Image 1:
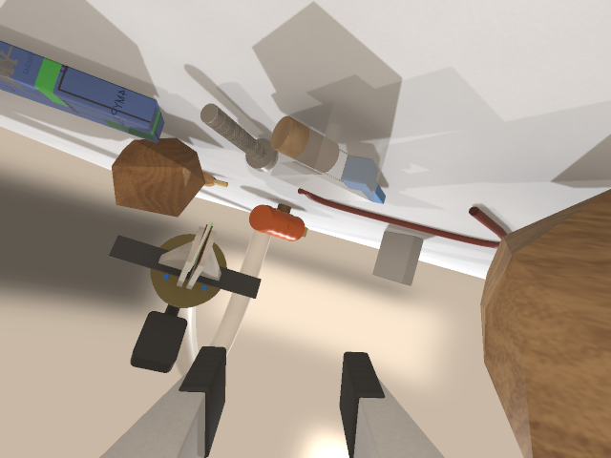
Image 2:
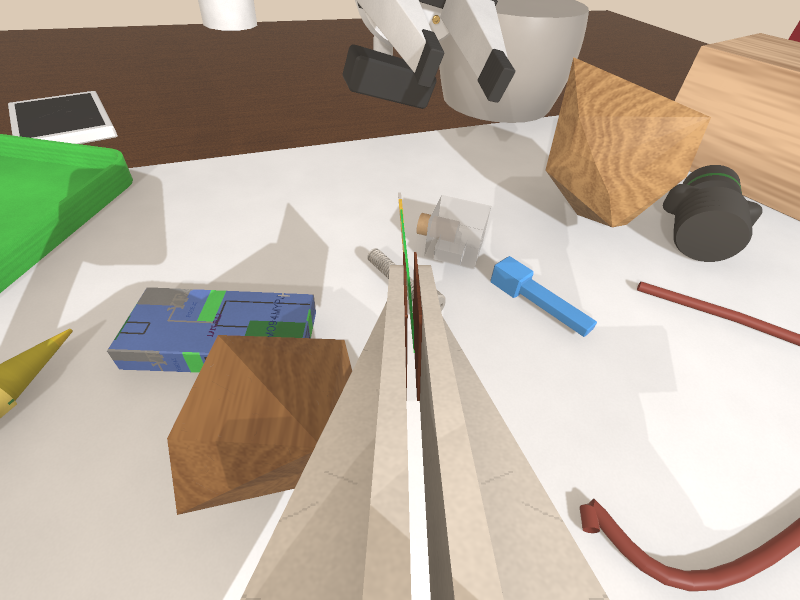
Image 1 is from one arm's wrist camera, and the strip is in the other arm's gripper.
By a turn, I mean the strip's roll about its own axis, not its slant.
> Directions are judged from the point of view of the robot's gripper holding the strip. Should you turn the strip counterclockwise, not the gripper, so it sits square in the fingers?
no
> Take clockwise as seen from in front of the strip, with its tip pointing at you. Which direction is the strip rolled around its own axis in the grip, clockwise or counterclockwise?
clockwise
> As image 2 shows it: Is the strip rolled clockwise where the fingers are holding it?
no
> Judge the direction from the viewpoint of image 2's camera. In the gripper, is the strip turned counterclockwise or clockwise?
counterclockwise
